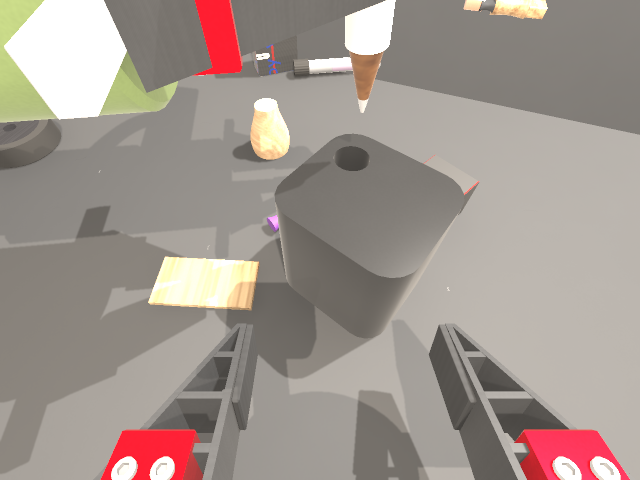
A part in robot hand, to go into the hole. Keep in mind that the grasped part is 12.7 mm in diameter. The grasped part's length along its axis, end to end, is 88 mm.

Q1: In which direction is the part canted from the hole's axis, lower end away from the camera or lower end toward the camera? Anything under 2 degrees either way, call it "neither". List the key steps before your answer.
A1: Lower end at (362, 111)
20 mm back along its center line: (366, 54)
If it were straight, that would be at (370, 52)
The difference has a component of 2.4 px toward the camera
At about 1.7 px/mm, that's 2.4 / 1.7 = 1.4 mm
Its top leans asin(1.4 / 20) = 4° that way, so its lower end points away from the camera
So: Away
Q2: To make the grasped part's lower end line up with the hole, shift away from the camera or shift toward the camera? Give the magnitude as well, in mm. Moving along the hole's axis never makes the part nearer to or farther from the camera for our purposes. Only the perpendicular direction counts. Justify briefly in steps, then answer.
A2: Lower end at (362, 111), hole at (351, 158)
Gap along the axis ≈ 19.5 mm
Pushed straight in, it lands at (356, 154)
Its miss has a component of 3.8 px away from the camera
Scale that way ≈ 1.73 px/mm
Offset = 3.8 / 1.73 = 2.2 mm
So: Toward, 2.2 mm
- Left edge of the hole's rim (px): (333, 156)
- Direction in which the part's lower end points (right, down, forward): [0.07, 0.52, 0.85]
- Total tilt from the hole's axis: 5 degrees
